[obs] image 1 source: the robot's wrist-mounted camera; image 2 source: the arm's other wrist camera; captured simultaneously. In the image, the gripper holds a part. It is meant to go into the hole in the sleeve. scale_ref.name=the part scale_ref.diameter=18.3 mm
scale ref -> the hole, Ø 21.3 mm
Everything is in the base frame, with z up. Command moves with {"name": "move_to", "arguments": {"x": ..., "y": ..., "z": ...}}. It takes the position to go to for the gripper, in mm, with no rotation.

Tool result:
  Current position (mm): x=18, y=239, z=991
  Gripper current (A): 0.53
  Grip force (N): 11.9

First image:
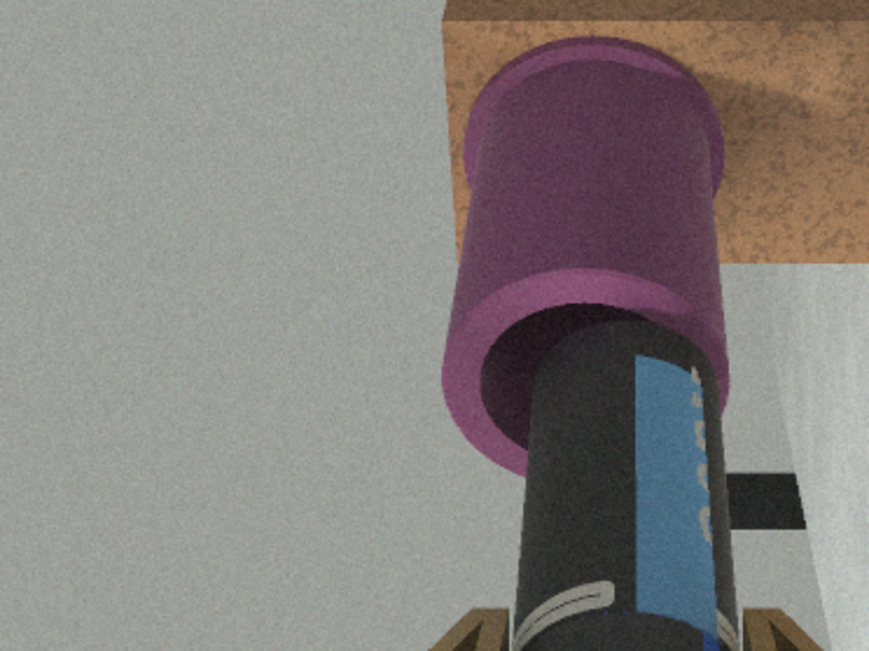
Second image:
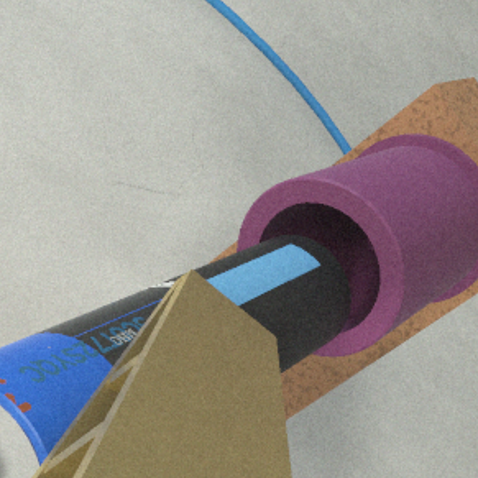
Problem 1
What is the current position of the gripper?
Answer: x=18, y=239, z=991
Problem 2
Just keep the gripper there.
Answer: {"name": "move_to", "arguments": {"x": 18, "y": 239, "z": 991}}
